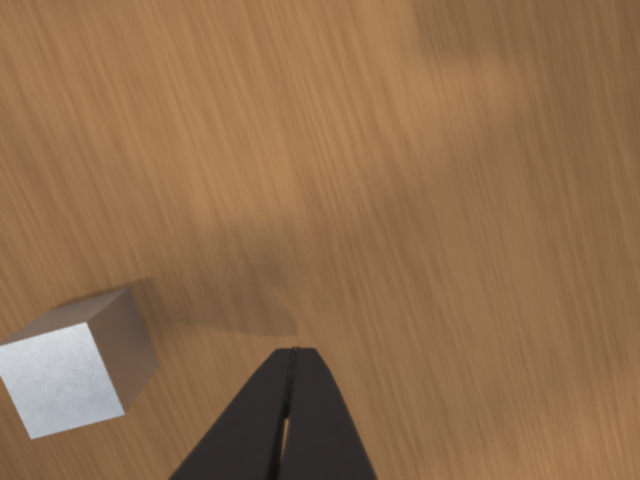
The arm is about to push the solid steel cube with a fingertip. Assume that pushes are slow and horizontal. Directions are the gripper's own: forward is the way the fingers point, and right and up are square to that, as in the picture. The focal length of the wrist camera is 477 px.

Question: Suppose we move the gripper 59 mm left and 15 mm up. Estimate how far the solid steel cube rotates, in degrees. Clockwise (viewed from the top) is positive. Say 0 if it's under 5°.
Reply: -42

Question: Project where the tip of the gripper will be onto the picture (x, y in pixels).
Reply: [90, 310]

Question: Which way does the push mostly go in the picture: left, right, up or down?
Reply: left
